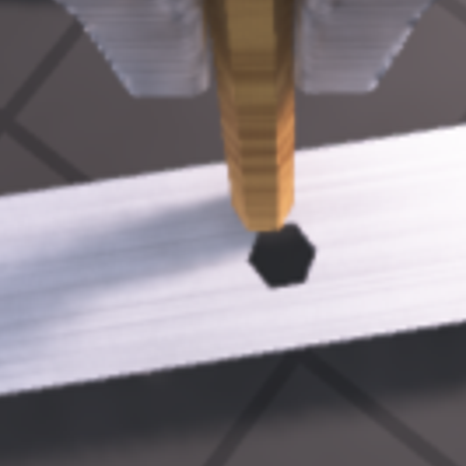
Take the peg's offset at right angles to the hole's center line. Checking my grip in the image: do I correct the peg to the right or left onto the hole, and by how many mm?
Right, 2.6 mm
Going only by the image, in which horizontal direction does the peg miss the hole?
Leftward
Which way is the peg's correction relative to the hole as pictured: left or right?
Right
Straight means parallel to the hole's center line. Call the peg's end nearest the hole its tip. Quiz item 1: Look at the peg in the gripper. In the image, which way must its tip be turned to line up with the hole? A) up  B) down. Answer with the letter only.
A
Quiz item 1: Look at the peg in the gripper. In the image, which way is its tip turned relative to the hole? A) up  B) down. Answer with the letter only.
B
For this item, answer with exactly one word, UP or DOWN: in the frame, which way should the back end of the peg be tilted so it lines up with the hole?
DOWN
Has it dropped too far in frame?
No
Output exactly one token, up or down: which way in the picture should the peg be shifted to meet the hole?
down
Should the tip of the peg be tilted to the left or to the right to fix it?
The tip should be tilted to the left.
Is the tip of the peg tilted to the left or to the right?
The tip is tilted to the right.
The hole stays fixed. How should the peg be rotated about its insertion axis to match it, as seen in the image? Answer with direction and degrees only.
counterclockwise 8 degrees
